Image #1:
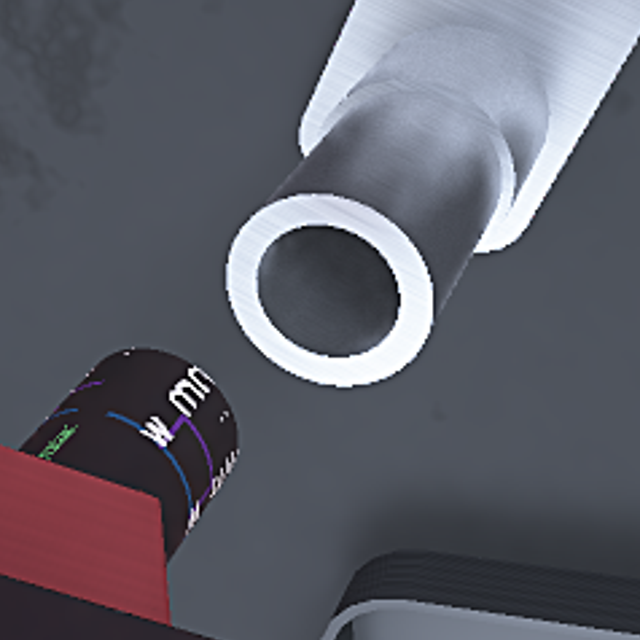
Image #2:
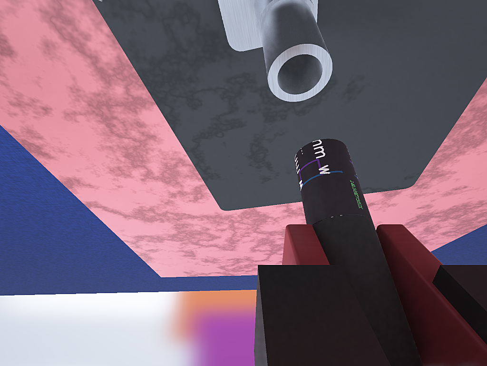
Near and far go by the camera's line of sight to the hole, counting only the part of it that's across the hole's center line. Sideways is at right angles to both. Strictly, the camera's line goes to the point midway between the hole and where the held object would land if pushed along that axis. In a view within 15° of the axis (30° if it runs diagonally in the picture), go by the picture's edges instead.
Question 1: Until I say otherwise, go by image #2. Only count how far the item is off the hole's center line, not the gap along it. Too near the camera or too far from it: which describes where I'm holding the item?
Too far from it.
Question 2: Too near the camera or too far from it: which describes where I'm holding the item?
Too far from it.
